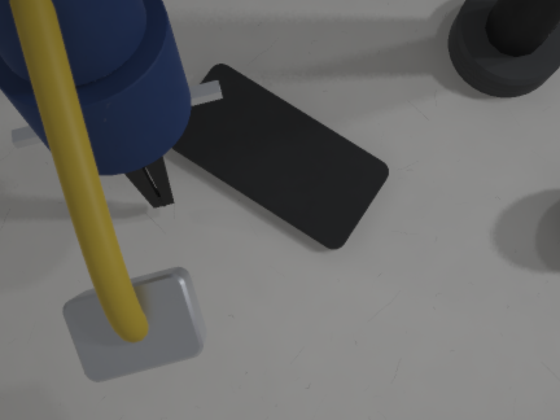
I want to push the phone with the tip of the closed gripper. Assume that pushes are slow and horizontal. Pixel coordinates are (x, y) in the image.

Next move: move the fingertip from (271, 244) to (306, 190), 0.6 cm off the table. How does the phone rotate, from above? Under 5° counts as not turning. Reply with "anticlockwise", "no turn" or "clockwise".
anticlockwise

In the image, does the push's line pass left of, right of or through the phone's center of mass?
Right of it

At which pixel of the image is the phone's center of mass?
(277, 155)

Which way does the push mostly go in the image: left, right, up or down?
up
